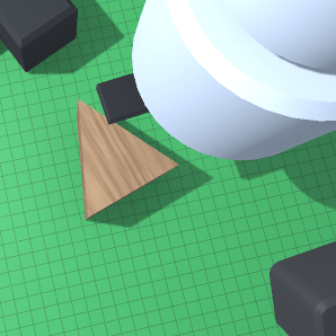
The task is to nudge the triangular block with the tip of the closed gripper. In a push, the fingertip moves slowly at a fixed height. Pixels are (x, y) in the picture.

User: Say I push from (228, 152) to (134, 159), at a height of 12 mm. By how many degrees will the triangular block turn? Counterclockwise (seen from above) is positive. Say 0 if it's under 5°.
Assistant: -28
